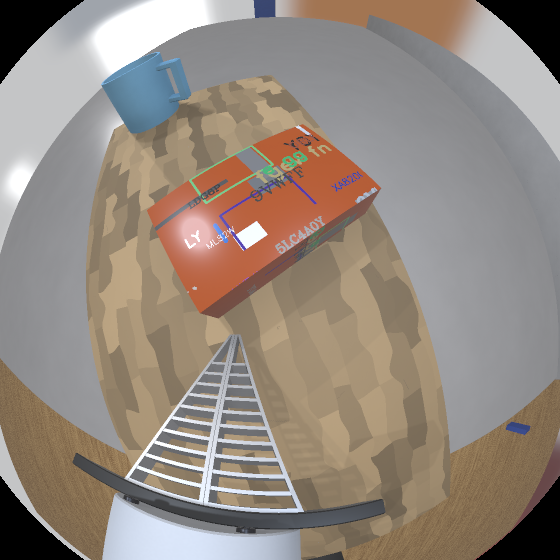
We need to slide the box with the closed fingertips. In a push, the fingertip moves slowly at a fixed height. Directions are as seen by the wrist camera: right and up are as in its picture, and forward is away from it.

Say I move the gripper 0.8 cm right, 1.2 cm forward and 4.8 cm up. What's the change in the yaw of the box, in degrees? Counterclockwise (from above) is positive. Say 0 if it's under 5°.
-11

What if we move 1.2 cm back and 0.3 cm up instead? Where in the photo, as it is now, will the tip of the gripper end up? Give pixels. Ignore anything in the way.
(231, 338)

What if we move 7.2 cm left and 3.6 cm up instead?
(134, 276)
